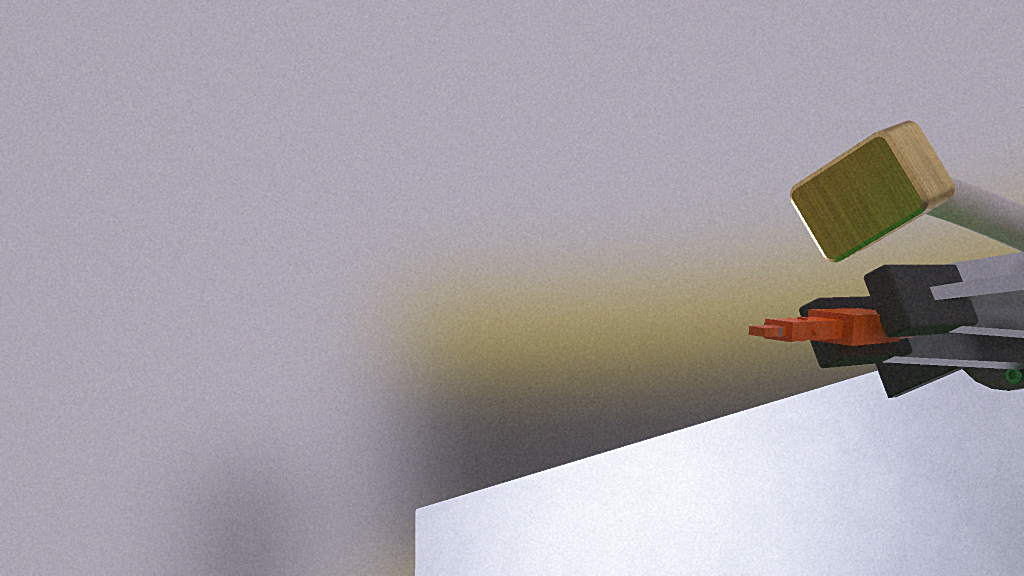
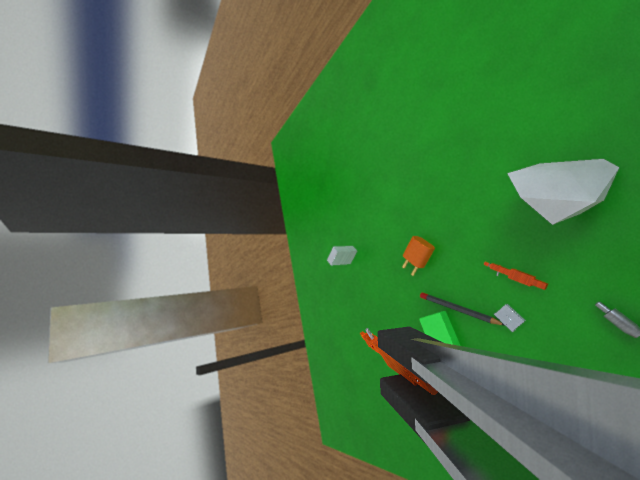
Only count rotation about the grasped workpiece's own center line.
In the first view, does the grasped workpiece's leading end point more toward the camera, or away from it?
toward

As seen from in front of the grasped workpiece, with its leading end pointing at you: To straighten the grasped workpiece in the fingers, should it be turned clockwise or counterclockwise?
counterclockwise
